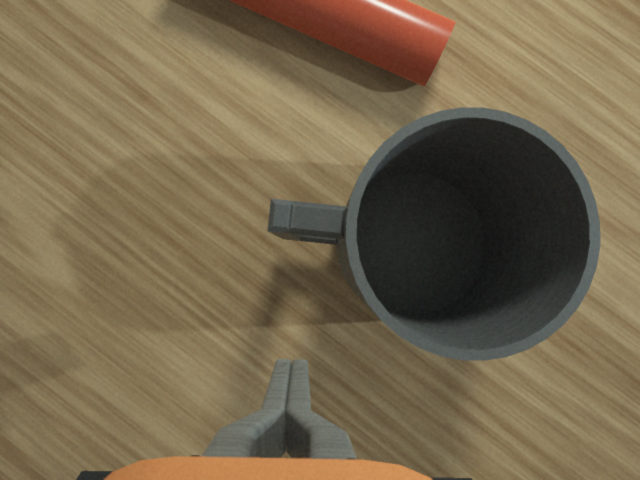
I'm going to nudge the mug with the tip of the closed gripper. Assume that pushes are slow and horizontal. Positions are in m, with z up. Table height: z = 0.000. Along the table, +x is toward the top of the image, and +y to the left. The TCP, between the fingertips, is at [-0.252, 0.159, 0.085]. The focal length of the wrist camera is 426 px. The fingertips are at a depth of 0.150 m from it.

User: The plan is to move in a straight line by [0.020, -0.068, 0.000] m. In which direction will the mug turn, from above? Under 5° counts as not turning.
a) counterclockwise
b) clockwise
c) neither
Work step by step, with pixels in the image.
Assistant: The push goes from [291, 380] to [484, 322].
In the image, it goes mostly right.
The center of mass is at [417, 238]. Projected to the push's height, it's at [444, 232].
The push's line passes below the center of mass.
Pushing right, below the center of mass, turns it counterclockwise.
Answer: a

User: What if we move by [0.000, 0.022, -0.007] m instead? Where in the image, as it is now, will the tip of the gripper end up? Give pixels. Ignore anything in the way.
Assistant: [234, 375]

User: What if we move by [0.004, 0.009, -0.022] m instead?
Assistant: [274, 355]

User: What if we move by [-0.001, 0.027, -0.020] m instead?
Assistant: [227, 370]

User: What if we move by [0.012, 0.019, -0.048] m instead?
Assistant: [257, 326]

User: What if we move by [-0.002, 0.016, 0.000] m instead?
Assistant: [247, 385]

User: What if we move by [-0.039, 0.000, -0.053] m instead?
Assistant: [299, 432]

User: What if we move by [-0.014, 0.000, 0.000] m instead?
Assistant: [291, 420]

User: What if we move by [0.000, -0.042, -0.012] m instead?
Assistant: [403, 371]
